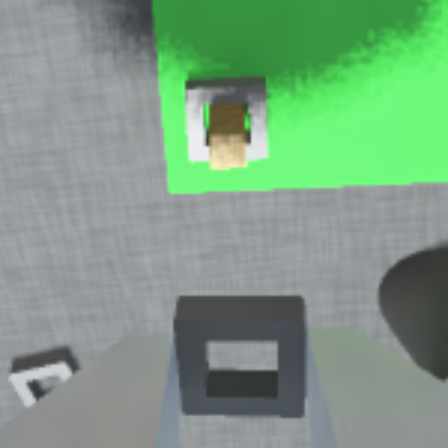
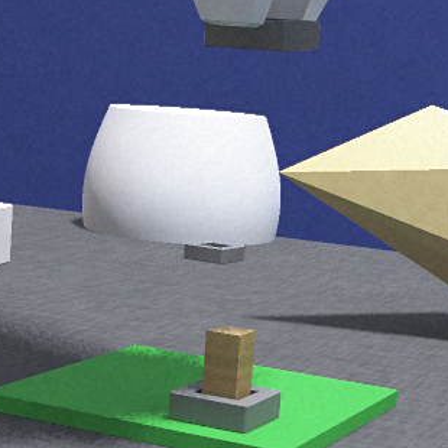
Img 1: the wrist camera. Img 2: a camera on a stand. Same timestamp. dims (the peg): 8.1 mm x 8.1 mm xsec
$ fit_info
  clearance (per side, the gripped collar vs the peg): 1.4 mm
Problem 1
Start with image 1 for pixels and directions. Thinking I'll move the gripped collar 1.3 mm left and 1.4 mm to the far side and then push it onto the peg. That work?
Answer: Not yet. That move goes the wrong way. Swing the gripped collar's rear end 4° right, pivoting on its leading end. Shift the gripped collar 1.3 mm left and 1.4 mm to the near side. Then guide it straight on.

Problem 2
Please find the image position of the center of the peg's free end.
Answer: (227, 151)

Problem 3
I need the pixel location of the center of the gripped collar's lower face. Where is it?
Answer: (242, 343)

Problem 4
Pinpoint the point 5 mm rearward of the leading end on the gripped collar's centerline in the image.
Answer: (241, 365)

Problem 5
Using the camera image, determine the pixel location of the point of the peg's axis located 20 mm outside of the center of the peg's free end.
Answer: (229, 198)

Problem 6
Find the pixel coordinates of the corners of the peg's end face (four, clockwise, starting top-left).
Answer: (208, 136), (245, 134), (246, 167), (210, 168)

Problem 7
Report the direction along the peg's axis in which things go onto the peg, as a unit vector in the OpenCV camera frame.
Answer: [0.04, -0.52, 0.85]

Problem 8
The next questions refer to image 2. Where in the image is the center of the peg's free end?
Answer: (231, 330)

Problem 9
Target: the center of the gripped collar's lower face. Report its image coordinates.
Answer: (261, 47)

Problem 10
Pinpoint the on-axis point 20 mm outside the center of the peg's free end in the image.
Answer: (238, 239)

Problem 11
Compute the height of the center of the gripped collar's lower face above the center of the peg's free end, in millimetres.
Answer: 60.8

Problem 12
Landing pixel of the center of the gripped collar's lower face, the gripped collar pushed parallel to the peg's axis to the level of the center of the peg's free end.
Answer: (239, 330)

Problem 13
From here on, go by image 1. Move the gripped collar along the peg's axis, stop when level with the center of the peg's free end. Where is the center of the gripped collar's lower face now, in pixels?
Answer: (234, 157)
